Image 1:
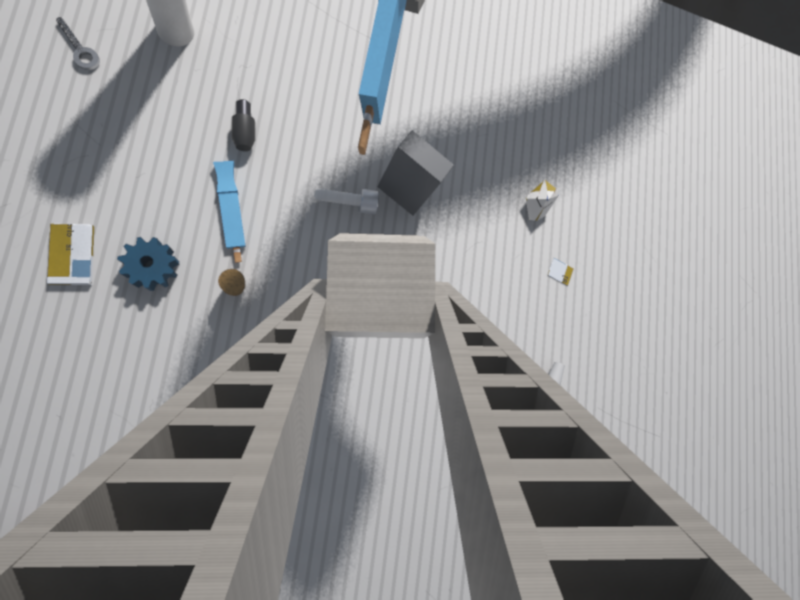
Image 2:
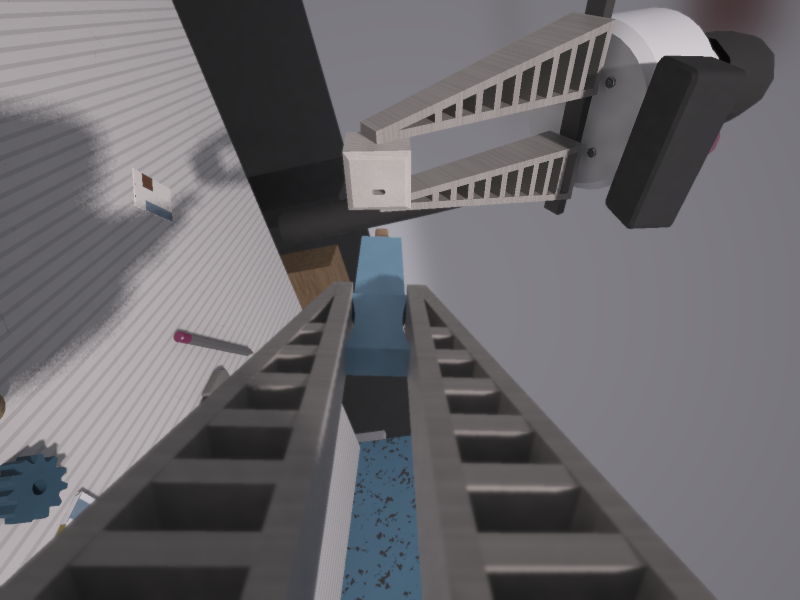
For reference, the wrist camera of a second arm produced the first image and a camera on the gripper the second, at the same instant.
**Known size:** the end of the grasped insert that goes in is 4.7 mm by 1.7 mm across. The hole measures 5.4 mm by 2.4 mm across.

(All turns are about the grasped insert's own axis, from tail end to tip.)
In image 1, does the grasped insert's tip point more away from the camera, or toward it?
toward
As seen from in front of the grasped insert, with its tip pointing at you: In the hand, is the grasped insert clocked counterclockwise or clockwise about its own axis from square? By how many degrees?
0 deg
